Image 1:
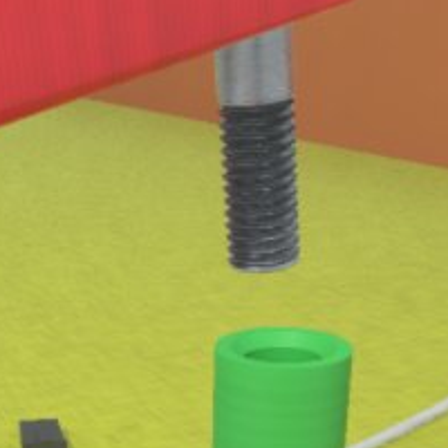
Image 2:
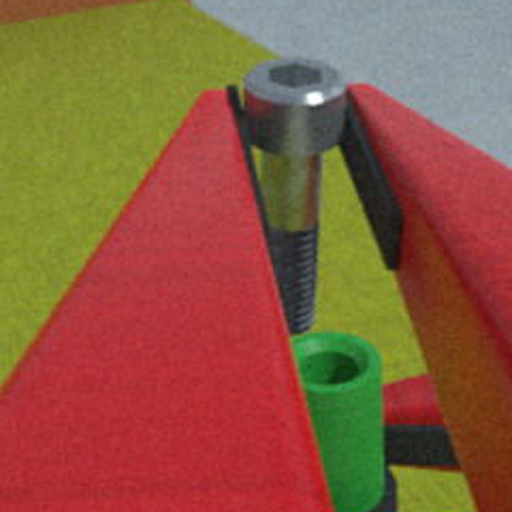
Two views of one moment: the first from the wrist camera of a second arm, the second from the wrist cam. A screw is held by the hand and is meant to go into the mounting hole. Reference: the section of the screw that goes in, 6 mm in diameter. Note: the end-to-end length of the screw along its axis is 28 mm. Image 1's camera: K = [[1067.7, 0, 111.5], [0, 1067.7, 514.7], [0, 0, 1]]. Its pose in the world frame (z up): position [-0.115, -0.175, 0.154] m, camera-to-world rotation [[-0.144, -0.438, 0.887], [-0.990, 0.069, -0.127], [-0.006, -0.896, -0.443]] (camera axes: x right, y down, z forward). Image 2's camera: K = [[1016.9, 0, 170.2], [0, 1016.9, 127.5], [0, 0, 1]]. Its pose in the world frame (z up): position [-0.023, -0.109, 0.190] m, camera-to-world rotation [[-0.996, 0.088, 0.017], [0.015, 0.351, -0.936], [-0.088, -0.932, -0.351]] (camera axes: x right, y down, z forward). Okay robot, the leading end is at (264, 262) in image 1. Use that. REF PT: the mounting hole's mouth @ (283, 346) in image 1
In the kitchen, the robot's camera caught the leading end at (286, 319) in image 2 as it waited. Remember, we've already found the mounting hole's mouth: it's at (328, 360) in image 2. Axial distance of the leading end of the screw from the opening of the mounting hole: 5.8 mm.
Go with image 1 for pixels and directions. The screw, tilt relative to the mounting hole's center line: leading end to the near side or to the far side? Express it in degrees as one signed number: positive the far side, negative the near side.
5
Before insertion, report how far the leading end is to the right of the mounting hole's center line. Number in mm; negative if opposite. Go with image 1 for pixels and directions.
-1.8
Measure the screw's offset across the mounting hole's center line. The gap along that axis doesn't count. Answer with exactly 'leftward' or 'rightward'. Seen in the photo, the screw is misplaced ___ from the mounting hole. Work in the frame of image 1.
leftward
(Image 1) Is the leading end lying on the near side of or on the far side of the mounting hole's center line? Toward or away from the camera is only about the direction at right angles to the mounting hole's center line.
far side
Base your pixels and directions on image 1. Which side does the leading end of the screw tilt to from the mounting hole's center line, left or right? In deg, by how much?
right, 5°
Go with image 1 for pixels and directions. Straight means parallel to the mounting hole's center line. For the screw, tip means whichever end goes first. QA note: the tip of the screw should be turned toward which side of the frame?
Left
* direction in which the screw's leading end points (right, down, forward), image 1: [0.12, 0.85, 0.51]
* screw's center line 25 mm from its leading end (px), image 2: (293, 101)
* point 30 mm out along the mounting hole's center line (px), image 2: (317, 92)
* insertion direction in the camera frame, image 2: [0.09, 0.93, 0.36]
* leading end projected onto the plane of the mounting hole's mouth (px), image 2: (288, 367)
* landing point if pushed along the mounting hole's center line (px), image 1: (261, 332)
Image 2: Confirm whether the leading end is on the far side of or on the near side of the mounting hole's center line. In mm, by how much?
near side, 1.1 mm
